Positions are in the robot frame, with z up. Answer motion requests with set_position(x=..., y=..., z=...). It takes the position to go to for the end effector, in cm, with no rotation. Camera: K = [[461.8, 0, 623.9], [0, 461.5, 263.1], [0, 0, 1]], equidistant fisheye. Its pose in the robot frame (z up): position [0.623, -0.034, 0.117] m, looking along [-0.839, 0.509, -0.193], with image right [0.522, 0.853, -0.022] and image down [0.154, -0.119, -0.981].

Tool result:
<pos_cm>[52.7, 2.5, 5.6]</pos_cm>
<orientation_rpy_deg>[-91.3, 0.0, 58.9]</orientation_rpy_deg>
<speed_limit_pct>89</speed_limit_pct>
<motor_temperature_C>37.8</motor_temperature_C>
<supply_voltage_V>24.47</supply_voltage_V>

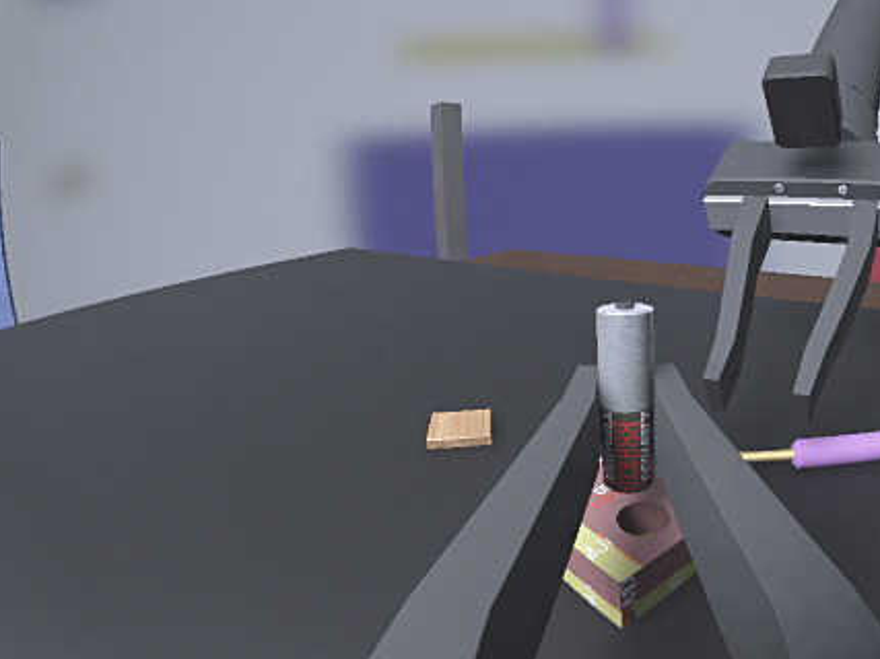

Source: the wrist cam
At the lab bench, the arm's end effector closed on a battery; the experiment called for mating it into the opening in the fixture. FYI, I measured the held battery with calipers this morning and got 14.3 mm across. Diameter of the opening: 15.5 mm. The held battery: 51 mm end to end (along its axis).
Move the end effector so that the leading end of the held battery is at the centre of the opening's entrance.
set_position(x=53.2, y=2.7, z=4.4)
